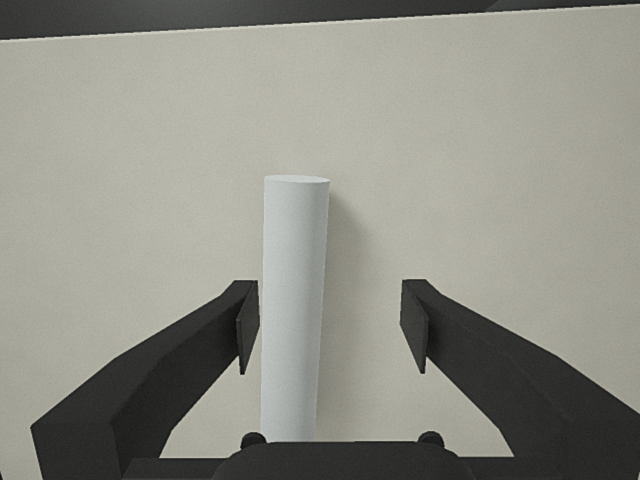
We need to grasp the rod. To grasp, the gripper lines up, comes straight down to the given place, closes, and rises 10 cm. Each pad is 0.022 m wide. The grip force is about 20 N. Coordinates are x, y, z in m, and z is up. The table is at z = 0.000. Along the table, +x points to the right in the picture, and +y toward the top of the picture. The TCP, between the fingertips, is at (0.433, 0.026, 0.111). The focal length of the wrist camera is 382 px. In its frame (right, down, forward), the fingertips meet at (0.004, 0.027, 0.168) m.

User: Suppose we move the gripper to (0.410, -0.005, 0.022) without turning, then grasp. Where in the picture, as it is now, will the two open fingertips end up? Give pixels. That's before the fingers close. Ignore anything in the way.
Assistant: (247, 290) and (337, 289)

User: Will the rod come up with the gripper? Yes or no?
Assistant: Yes
